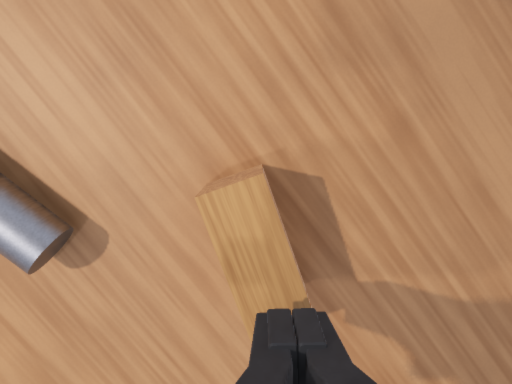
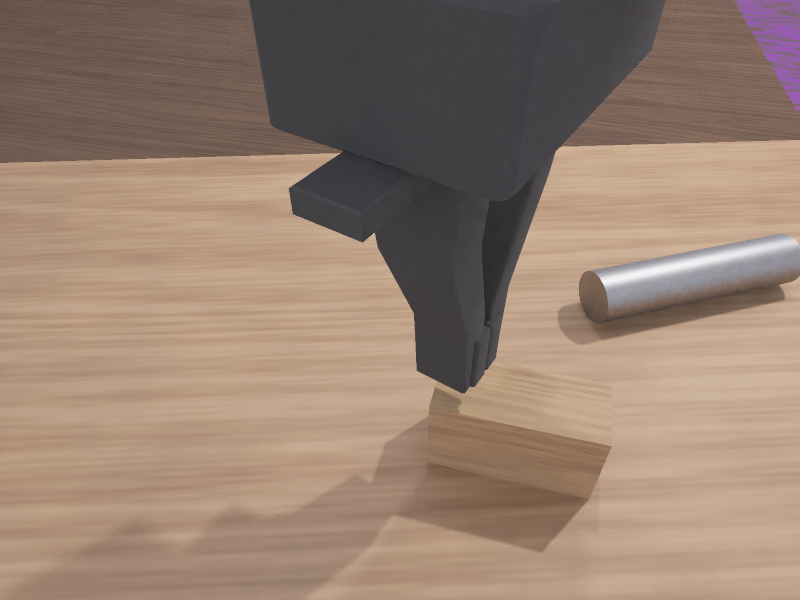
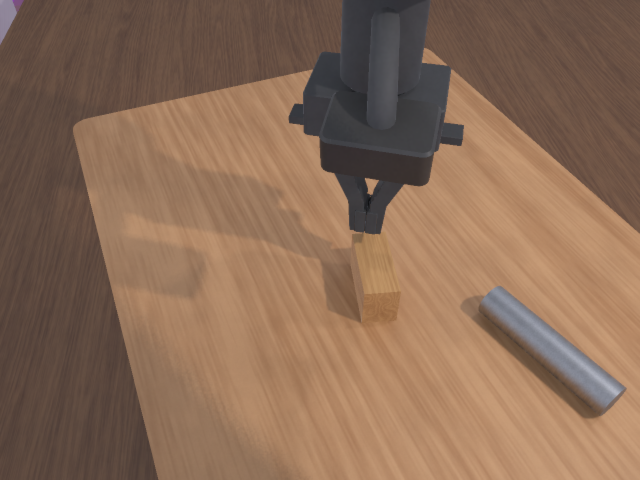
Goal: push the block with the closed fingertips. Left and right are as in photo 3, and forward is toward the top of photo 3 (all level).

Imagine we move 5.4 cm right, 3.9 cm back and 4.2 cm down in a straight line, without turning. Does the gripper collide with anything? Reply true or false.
true
